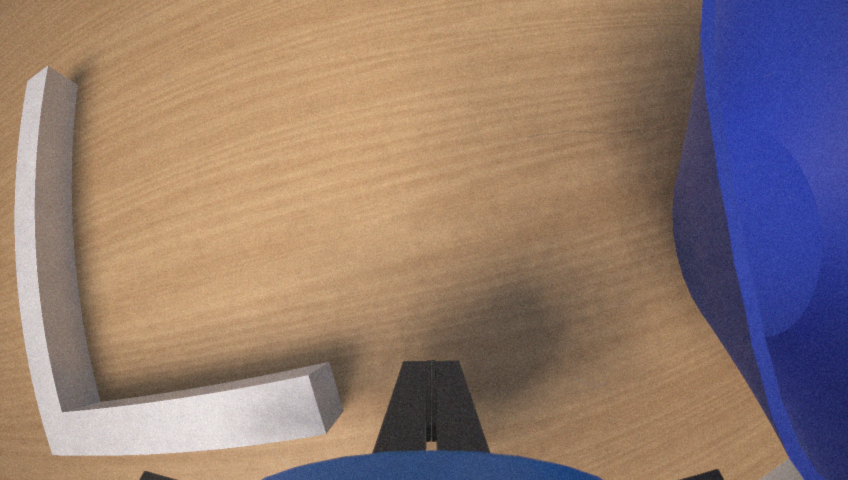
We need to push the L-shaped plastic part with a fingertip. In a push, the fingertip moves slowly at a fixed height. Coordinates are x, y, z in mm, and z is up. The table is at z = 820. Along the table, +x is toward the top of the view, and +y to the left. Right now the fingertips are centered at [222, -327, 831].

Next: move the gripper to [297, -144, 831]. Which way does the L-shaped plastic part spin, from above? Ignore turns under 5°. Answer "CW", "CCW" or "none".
CCW

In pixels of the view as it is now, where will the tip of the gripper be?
[31, 155]

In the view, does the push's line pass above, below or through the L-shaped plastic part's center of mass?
Above it

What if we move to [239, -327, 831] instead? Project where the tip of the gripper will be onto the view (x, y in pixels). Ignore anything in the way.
[431, 304]
